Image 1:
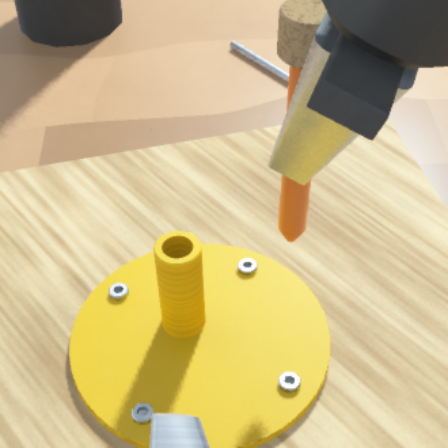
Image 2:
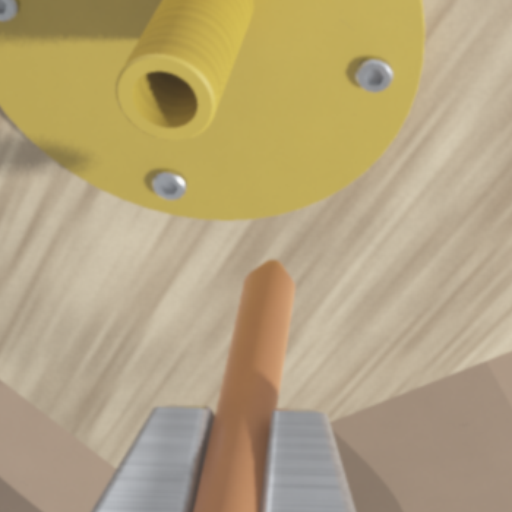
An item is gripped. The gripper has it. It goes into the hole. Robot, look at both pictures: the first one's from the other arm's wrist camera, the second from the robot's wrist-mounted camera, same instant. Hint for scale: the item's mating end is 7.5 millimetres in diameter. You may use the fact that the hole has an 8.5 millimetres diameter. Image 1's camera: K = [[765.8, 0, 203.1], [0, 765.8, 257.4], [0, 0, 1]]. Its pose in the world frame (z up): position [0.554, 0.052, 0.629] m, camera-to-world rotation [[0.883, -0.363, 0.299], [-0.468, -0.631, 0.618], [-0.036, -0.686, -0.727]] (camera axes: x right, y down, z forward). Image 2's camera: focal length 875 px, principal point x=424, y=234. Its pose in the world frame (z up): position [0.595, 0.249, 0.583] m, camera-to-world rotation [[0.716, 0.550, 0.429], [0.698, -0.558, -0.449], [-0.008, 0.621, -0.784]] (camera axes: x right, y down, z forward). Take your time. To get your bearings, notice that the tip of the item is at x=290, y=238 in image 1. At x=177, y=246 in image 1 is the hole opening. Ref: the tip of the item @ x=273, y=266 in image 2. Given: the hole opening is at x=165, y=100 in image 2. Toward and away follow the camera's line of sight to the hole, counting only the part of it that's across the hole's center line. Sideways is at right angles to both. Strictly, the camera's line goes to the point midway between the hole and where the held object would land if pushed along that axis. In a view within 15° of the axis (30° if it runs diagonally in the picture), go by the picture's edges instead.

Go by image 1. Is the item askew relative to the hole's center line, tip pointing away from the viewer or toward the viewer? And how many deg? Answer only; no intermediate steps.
1 degree toward
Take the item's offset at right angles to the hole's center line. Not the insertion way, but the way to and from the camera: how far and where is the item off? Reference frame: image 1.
2.6 mm too far from the camera
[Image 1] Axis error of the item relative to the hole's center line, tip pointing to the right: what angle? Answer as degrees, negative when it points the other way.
-1
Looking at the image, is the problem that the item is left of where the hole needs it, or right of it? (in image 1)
It's right of it.
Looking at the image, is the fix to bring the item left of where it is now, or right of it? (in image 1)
The fix is to bring it left.
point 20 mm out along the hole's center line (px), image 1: x=172, y=190
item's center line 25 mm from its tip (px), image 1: x=297, y=165
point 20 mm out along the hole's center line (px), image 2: x=122, y=189
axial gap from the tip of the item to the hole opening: 0.2 mm
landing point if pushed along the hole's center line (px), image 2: x=273, y=265
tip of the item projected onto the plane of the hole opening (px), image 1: x=290, y=238
